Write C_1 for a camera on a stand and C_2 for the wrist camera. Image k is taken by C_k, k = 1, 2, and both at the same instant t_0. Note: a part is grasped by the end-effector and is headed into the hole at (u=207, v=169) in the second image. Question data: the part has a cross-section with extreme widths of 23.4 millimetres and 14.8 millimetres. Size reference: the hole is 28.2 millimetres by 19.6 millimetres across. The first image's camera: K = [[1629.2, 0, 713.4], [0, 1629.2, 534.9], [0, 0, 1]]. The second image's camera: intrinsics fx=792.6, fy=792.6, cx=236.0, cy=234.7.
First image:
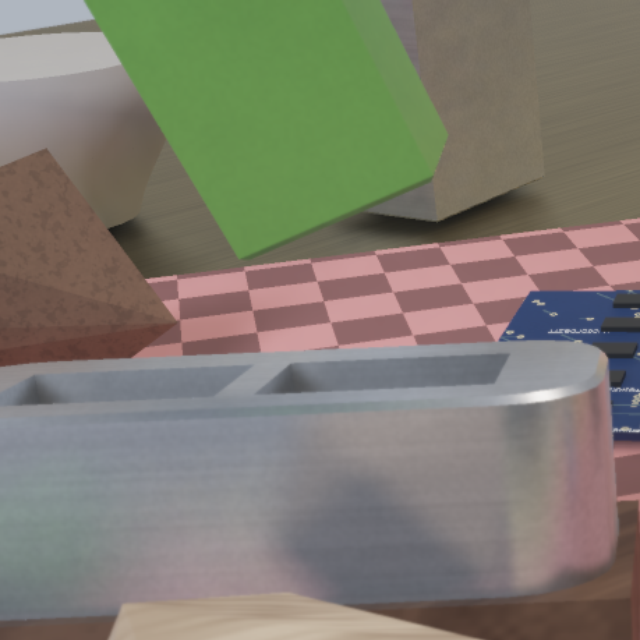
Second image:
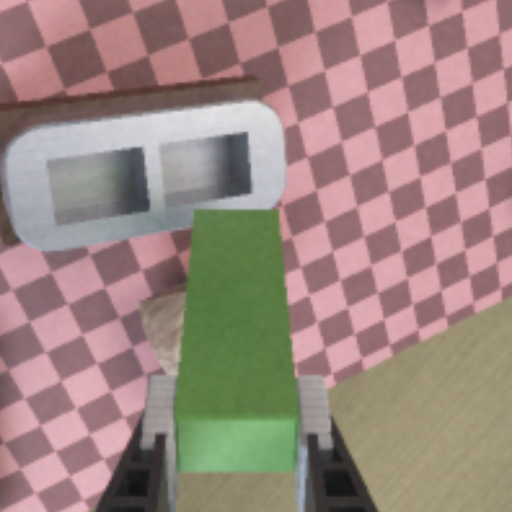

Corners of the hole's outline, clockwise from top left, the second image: (158, 144), (247, 131), (252, 193), (165, 208)
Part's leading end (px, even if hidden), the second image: (236, 231)
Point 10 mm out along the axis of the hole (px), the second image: (217, 175)
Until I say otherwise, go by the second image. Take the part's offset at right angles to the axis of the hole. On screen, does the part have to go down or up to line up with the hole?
Up
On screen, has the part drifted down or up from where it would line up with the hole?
Down
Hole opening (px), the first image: (388, 373)
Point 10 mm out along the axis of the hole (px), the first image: (379, 291)
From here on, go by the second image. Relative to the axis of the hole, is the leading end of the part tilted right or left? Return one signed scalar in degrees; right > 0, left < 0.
19
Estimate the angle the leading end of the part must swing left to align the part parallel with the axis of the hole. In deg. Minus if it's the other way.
19
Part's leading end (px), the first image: (349, 201)
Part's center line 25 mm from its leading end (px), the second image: (236, 278)
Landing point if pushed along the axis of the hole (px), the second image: (211, 213)
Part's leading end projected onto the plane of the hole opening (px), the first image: (369, 396)
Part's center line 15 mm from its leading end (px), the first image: (279, 75)
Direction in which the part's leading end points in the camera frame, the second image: [0.00, -0.49, 0.87]
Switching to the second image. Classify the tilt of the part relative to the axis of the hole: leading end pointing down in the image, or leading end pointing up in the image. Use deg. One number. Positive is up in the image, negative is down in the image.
14
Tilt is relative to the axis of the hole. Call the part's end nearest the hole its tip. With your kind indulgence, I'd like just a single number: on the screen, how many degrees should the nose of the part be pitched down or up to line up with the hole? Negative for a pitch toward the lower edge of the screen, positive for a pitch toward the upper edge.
-14°
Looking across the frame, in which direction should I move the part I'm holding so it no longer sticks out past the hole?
To the left.
